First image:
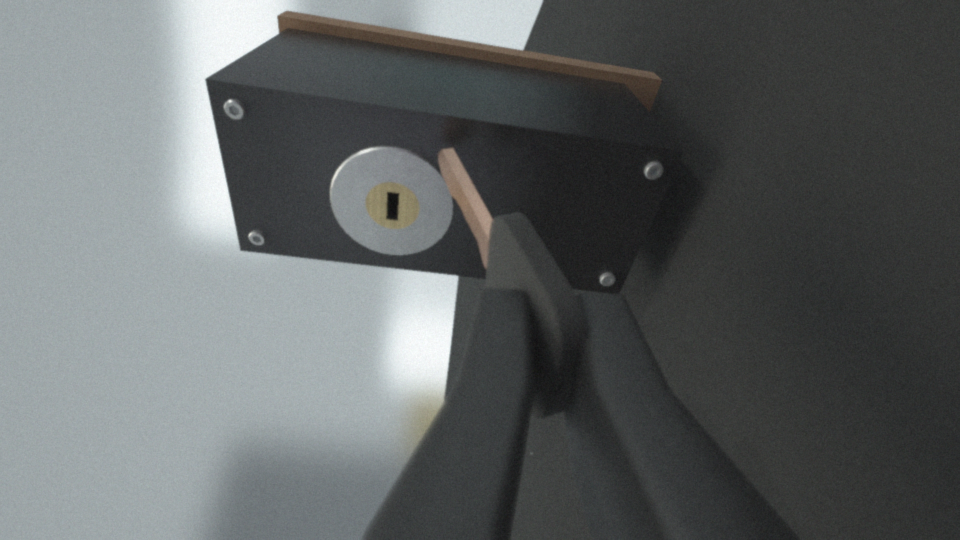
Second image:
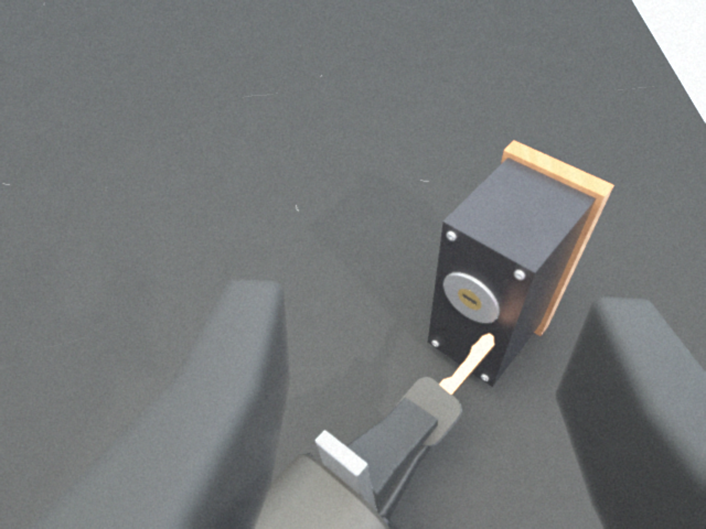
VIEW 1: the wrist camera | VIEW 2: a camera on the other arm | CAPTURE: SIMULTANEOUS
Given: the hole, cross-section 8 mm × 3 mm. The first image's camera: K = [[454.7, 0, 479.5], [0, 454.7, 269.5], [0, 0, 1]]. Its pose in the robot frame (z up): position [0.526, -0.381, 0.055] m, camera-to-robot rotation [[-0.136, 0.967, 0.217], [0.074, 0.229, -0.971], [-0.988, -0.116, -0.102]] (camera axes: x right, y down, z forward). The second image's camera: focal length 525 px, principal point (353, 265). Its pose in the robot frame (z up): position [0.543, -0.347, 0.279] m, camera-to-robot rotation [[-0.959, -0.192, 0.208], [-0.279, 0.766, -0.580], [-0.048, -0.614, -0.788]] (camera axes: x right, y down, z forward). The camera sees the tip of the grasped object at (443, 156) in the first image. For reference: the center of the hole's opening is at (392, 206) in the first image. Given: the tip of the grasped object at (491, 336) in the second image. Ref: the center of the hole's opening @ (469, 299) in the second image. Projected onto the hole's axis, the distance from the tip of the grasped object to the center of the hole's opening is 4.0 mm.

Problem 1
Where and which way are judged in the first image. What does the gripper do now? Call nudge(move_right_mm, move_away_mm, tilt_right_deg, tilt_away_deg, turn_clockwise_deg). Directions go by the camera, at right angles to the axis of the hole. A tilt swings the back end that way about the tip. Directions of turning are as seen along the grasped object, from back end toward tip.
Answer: nudge(-9.2, 18.1, -20, -3, 7)
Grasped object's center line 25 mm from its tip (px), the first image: (479, 226)
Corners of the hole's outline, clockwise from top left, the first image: (387, 191), (399, 193), (397, 220), (386, 219)
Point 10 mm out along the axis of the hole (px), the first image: (386, 228)
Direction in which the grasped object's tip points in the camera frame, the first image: [-0.32, -0.69, 0.65]
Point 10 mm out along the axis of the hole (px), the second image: (457, 312)
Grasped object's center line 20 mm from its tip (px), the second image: (464, 367)
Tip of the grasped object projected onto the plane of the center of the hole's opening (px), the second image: (496, 330)
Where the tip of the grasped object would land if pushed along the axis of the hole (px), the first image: (444, 149)
